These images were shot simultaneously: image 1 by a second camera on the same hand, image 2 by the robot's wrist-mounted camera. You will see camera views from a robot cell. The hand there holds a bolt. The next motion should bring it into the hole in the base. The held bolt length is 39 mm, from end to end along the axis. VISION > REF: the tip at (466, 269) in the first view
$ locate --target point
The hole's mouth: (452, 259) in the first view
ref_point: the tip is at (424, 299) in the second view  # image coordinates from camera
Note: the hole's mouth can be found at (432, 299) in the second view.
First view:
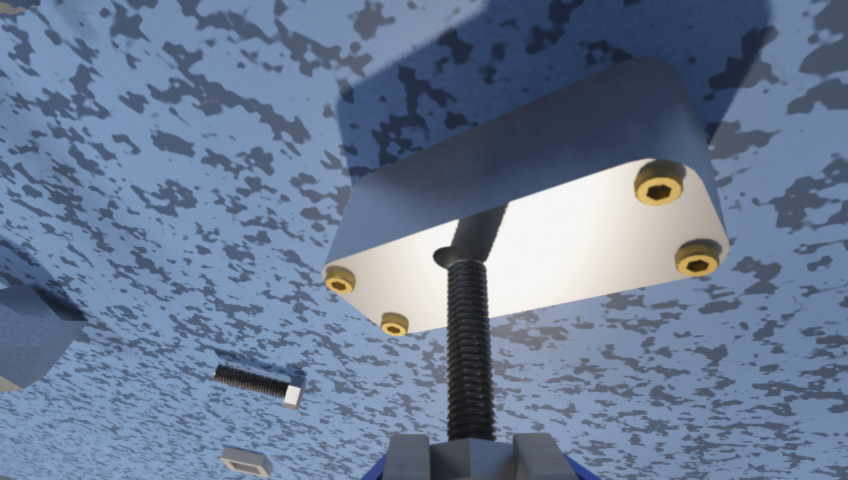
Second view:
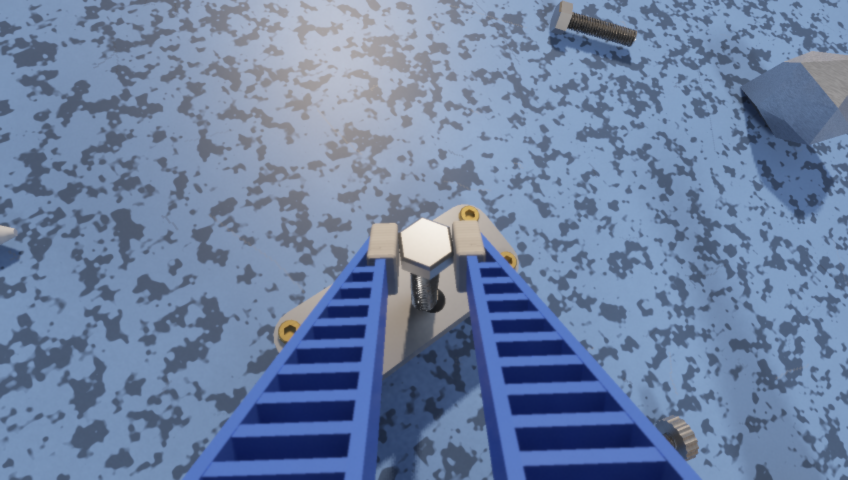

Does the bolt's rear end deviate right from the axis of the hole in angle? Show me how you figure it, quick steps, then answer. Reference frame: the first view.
Tip at (466, 269)
30 mm back along its center line: (471, 430)
If it were straight, that would be at (440, 423)
The difference has a component of 31.9 px right
At about 6.4 px/mm, that's 31.9 / 6.4 = 5.0 mm
Its rear end leans asin(5.0 / 30) = 10° that way, so its tip points left
Answer: yes

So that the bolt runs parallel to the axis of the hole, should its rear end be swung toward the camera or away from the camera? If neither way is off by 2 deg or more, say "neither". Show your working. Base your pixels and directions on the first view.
If it were straight, the bolt would be seen about 54° from end-on
It's seen about 58° from end-on
Its rear end leans 58 - 54 = 4° away from the camera, so its tip points toward the camera
Answer: toward

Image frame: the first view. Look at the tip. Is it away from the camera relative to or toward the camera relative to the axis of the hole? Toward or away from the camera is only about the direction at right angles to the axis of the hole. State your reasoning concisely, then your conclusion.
The first view: tip at (466, 269), hole at (452, 259)
The second view: tip at (424, 299), hole at (432, 299)
Let g be the gap along the axis, d the offset away from the first view's camera, and s the offset to the right in the first view
s ≈ 3.0 mm
In the first view it looks 1.3 mm out along the axis: 0.8 g + 0.59 d - 0.01 s = 1.3
In the second view it looks -1.3 mm out along the axis: 0.34 g + 0.81 d - 0.49 s = -1.3
Solving: g = 2.2 mm, d = -0.7 mm
Answer: toward
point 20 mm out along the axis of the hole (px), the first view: (435, 351)
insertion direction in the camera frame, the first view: [0.19, -0.77, 0.61]
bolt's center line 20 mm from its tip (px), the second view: (424, 273)
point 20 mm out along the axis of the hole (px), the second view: (446, 279)
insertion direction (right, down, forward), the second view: [-0.18, 0.38, 0.91]
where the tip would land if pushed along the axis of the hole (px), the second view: (422, 301)
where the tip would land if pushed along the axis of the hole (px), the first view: (468, 259)

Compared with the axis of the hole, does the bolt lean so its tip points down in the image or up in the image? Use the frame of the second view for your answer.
down
